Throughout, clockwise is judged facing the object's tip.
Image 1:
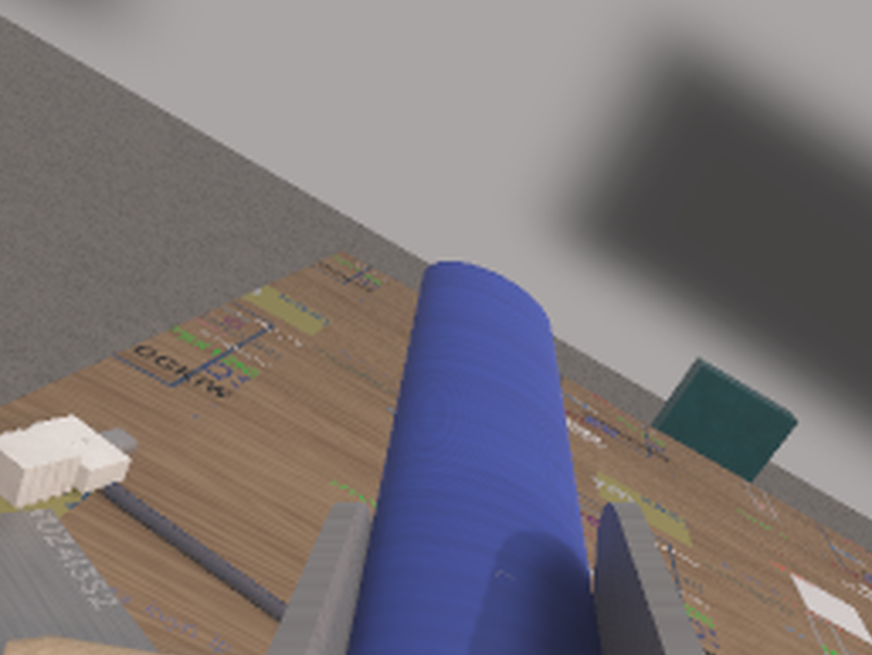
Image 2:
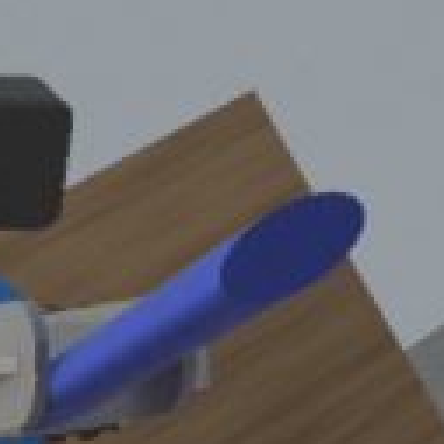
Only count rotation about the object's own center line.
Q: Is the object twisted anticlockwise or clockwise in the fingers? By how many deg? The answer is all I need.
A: Anticlockwise, 28°

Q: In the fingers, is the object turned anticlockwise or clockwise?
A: Anticlockwise
